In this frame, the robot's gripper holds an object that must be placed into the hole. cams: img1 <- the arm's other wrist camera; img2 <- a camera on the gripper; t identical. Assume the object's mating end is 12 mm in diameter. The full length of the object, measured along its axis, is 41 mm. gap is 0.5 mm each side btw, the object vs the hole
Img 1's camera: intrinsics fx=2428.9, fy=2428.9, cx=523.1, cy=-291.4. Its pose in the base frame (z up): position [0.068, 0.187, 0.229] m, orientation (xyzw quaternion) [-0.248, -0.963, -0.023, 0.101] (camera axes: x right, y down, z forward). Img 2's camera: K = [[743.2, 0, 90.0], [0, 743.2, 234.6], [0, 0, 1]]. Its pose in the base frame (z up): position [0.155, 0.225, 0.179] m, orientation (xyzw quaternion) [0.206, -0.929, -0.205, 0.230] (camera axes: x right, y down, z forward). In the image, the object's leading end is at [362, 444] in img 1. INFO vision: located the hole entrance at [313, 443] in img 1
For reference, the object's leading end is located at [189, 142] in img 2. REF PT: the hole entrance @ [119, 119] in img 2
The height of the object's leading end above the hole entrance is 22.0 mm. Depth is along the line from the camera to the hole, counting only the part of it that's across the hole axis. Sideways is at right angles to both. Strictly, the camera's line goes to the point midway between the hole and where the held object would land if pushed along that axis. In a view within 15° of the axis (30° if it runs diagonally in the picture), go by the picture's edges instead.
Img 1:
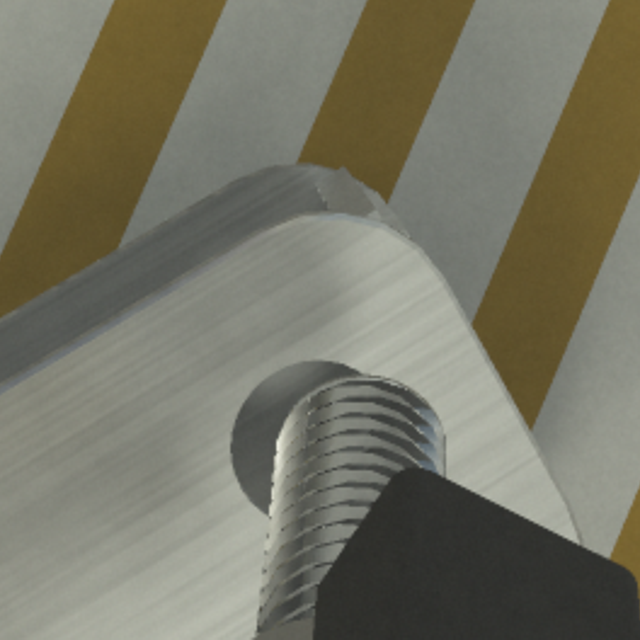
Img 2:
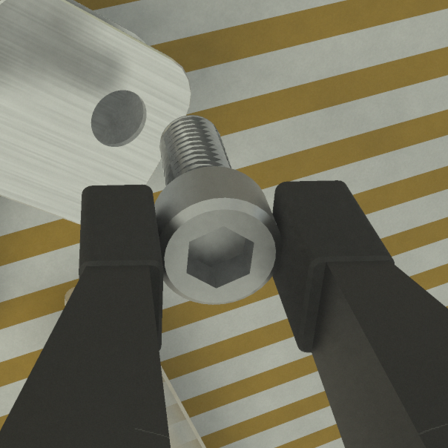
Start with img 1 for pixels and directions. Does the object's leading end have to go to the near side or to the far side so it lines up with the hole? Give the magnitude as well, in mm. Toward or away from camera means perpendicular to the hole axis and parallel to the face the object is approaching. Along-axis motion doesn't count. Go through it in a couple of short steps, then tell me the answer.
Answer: Img 1: leading end at [362, 444], hole at [313, 443]
Img 2: leading end at [189, 142], hole at [119, 119]
Let g be the gap along the axis, d the offset away from img 1's camera, and s the offset to the right in img 1
s ≈ 3.2 mm
In img 1 it looks 1.5 mm out along the axis: 0.31 g + 0.95 d - 0.02 s = 1.5
In img 2 it looks 13.1 mm out along the axis: 0.51 g + 0.16 d + 0.85 s = 13.1
Solving: g = 22.1 mm, d = -5.6 mm
Answer: far side, 5.6 mm

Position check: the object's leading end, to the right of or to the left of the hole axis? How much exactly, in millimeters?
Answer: right, 3.2 mm

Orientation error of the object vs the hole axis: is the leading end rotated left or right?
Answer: right

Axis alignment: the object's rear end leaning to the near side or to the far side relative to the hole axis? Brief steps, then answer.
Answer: Leading end at [362, 444]
10 mm back along its center line: [357, 533]
If it were straight, that would be at [384, 488]
The difference has a component of 31.3 px to the far side
At about 14.88 px/mm, that's 31.3 / 14.88 = 2.1 mm
Its rear end leans asin(2.1 / 10) = 12° that way, so its leading end points to the near side
Answer: far side
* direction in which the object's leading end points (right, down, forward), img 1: [-0.03, -0.30, 0.95]
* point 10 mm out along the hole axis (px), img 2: [137, 136]
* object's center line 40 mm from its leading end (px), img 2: [218, 252]
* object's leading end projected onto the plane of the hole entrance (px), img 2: [143, 104]
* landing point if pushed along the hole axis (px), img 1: [322, 362]

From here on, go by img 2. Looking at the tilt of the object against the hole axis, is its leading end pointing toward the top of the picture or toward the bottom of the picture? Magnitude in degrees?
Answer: up, 14°

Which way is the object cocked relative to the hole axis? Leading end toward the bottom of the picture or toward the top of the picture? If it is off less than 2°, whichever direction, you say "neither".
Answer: up
